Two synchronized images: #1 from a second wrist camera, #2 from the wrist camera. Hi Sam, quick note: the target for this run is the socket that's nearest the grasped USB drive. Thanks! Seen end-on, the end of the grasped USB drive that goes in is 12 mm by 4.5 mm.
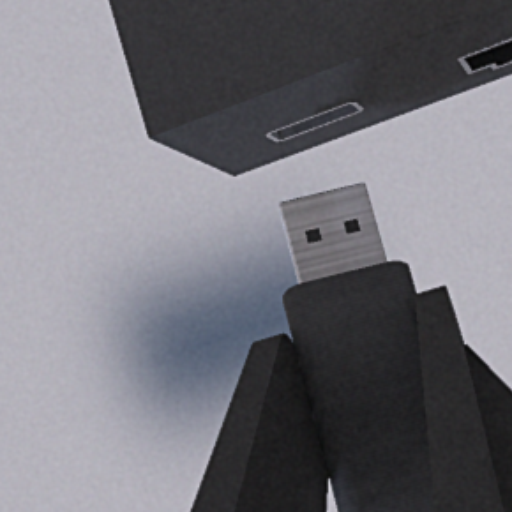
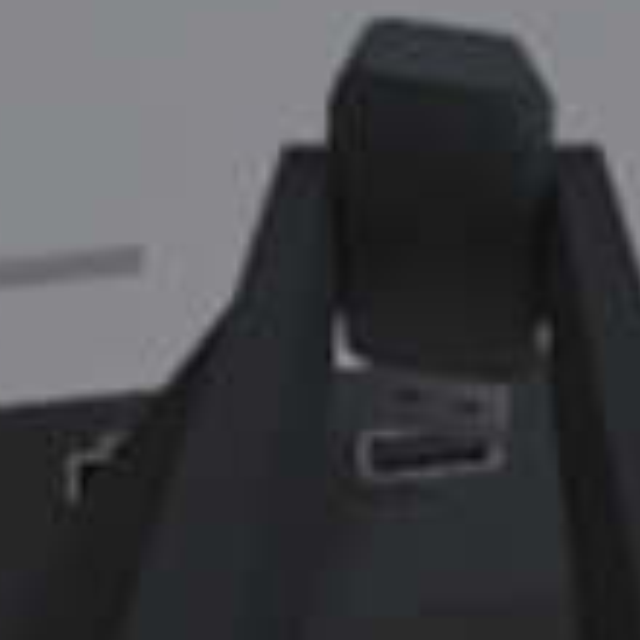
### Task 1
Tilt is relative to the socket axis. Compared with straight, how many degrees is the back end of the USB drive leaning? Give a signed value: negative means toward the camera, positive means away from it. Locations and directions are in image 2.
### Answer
-7°
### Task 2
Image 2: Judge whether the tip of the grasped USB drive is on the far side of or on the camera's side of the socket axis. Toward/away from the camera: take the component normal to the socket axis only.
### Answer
camera's side
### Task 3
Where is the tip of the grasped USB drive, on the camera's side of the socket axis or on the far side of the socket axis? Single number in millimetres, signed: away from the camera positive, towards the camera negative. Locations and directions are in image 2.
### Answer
-5.6
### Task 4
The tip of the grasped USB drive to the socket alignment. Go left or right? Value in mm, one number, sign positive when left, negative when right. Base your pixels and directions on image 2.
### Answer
1.4
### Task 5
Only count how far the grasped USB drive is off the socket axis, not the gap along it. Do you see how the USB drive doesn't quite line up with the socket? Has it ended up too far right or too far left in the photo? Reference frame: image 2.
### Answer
It's ended up too far right.
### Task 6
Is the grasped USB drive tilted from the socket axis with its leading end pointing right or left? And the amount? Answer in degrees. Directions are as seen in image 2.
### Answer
0°
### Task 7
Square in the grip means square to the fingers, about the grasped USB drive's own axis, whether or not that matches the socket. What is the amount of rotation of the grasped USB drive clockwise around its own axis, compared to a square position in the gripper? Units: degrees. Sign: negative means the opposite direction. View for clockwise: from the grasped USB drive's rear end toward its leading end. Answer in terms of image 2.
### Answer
12
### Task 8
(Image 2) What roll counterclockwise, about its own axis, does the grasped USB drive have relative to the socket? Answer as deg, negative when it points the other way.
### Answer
-19
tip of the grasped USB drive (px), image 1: (321, 197)
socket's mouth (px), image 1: (314, 122)
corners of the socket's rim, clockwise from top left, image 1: (268, 133), (350, 103), (359, 110), (280, 140)
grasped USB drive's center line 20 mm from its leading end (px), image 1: (360, 336)
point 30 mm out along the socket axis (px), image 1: (375, 325)
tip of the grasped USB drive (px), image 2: (442, 416)
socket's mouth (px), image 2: (429, 450)
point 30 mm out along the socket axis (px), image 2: (422, 235)
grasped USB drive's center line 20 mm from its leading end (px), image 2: (441, 286)
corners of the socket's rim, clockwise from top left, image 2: (365, 438), (486, 425), (494, 462), (370, 476)
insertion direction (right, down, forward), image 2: [0.01, 0.72, 0.70]
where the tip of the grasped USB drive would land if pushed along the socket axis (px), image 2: (444, 494)
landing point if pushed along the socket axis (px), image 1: (297, 115)
